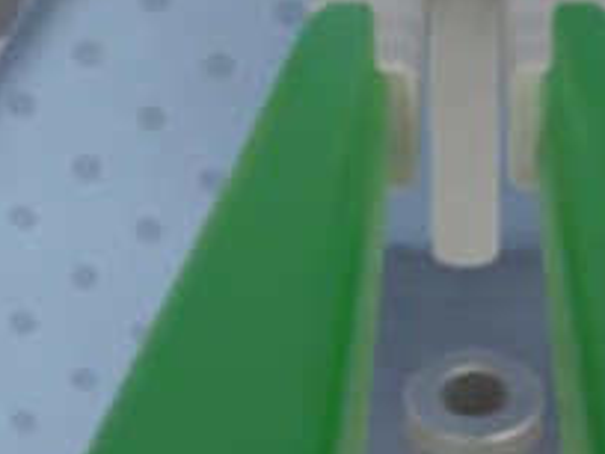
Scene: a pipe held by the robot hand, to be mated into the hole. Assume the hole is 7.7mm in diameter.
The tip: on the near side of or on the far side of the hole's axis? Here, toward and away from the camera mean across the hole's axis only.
Far side
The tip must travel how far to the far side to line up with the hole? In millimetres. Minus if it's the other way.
-3
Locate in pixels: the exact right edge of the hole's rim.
(508, 391)
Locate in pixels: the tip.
(465, 250)
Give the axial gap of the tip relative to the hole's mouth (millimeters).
16 mm
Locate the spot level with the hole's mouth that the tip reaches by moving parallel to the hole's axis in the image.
(465, 374)
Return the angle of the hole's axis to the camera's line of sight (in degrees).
51°
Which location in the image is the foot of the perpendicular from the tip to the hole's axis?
(474, 265)
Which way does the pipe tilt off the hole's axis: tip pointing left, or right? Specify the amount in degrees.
0°
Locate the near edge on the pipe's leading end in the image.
(465, 266)
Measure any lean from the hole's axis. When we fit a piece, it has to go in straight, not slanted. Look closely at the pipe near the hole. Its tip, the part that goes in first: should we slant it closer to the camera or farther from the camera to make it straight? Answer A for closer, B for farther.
B
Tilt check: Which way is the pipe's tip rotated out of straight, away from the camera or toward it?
The tip is rotated 6° toward the camera.
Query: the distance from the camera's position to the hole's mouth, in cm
14.2 cm
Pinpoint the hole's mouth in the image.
(474, 390)
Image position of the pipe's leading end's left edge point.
(432, 250)
